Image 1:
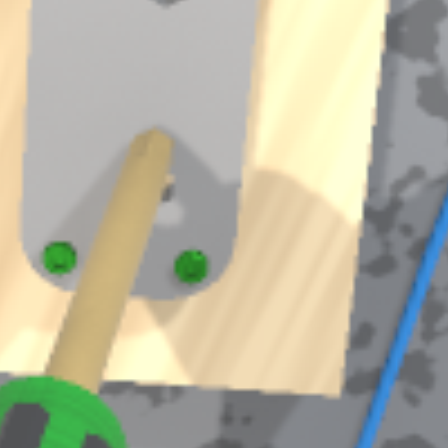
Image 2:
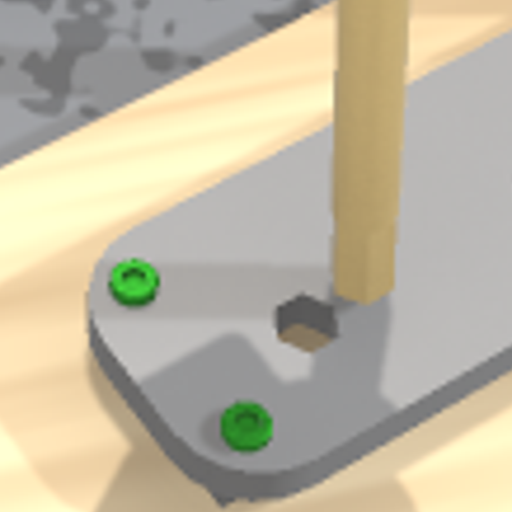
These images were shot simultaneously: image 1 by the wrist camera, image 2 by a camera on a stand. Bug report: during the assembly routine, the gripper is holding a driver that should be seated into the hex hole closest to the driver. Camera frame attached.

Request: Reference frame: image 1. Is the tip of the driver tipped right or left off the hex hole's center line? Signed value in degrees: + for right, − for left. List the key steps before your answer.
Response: Tip at (153, 148)
50 mm back along its center line: (92, 319)
If it were straight, that would be at (148, 326)
The difference has a component of 56.3 px left
At about 9.18 px/mm, that's 56.3 / 9.18 = 6.1 mm
Its tail end leans asin(6.1 / 50) = 7° that way, so its tip points right
So: 7

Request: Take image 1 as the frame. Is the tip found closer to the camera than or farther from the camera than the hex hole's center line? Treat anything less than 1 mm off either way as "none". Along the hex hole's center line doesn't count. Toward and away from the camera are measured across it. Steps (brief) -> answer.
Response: Image 1: tip at (153, 148), hex hole at (151, 186)
Image 2: tip at (362, 282), hex hole at (306, 323)
Let g be the gap along the axis, d the offset away from image 1's camera, and s the offset to the right in image 1
s ≈ 0.2 mm
In image 1 it looks -5.0 mm out along the axis: 0.41 g + 0.91 d = -5.0
In image 2 it looks 4.5 mm out along the axis: 0.56 g - 0.6 d - 0.57 s = 4.5
Solving: g = 1.6 mm, d = -6.2 mm
So: closer

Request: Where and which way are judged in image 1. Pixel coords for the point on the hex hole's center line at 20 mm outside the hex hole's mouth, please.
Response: (149, 252)

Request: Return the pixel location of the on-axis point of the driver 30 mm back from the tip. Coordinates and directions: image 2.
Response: (371, 44)

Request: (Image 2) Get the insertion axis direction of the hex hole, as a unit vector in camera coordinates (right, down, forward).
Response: [-0.01, 0.69, 0.73]

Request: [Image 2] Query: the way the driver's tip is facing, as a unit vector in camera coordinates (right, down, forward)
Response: [0.05, 0.76, 0.65]

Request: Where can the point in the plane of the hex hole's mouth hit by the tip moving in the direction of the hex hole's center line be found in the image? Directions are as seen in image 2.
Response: (360, 291)

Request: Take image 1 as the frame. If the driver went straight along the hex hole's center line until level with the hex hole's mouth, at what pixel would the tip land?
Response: (153, 143)
